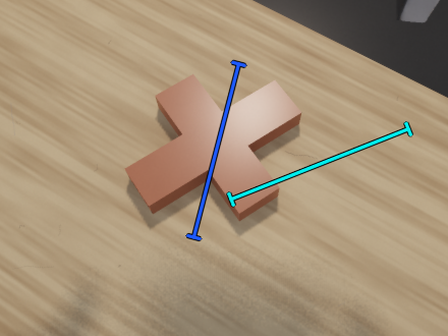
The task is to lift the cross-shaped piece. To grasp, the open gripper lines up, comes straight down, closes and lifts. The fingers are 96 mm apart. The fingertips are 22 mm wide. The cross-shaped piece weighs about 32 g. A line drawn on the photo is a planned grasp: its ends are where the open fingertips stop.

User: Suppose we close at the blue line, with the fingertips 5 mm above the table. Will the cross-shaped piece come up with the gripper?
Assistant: Yes.
